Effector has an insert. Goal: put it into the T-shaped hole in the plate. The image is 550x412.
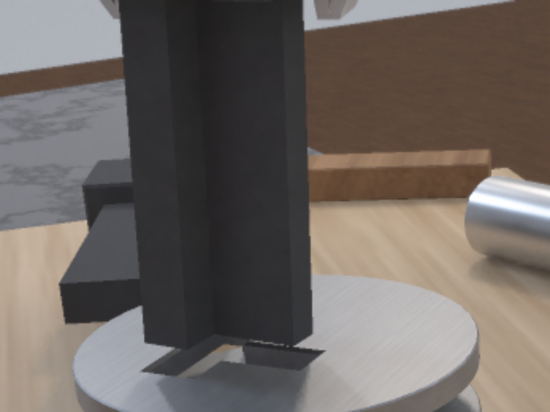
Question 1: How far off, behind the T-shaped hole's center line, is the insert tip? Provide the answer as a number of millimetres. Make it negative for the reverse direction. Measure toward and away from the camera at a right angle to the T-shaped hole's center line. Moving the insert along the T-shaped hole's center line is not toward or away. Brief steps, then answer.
Tip at (242, 330), T-shaped hole at (245, 352)
Gap along the axis ≈ 5.0 mm
Pushed straight in, it lands at (244, 351)
Its miss has a component of 0.8 px away from the viewer
Scale that way ≈ 1.58 px/mm
Offset = 0.8 / 1.58 = 0.5 mm
=> 0.5
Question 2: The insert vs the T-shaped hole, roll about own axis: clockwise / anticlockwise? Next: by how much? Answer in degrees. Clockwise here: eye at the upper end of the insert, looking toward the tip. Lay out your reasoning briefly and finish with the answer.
Across its tip, its midline runs from (183, 322) to (303, 340)
Matched to the T-shaped hole, that would run from (183, 322) to (303, 340)
So it's rolled about 0°
=> 0°
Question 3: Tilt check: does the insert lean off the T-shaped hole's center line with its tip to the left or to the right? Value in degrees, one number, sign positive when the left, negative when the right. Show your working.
Tip at (242, 330)
50 mm back along its center line: (231, 110)
If it were straight, that would be at (219, 112)
The difference has a component of 11.6 px to the right
At about 4.67 px/mm, that's 11.6 / 4.67 = 2.5 mm
Its upper end leans asin(2.5 / 50) = 3° that way, so its tip points to the left
=> 3
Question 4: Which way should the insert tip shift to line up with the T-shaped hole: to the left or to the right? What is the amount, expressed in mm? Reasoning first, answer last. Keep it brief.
Tip at (242, 330), T-shaped hole at (245, 352)
Gap along the axis ≈ 5.0 mm
Pushed straight in, it lands at (244, 351)
Its miss has a component of 1.5 px to the left
Scale that way ≈ 4.37 px/mm
Offset = 1.5 / 4.37 = 0.3 mm
=> 0.3 mm right
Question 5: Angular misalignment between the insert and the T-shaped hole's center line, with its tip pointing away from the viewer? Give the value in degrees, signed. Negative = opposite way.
-1
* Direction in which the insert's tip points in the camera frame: [0.02, 0.93, 0.37]
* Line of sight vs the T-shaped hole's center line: 69°
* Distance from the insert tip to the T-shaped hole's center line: 0.6 mm
